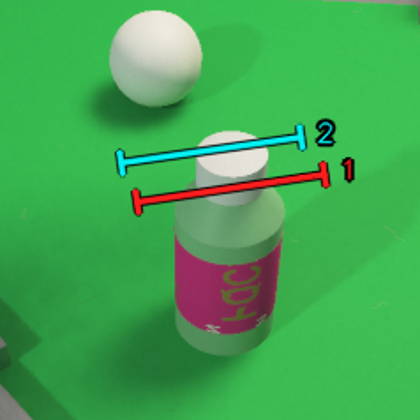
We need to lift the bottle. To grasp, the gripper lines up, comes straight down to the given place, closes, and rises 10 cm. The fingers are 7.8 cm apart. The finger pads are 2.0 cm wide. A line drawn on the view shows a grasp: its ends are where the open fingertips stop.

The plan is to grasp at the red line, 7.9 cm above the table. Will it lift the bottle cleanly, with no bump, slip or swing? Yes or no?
Yes
